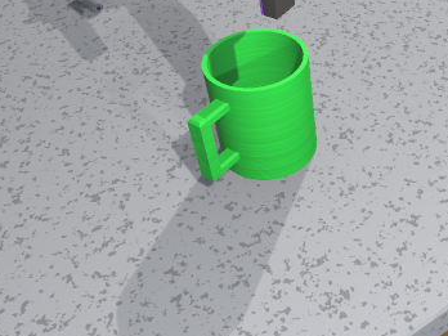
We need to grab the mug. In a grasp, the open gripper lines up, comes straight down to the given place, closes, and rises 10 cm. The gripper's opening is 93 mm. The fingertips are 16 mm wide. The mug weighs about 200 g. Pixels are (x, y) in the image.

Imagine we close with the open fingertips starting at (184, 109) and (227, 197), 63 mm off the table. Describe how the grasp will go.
It slips out as the fingers close.
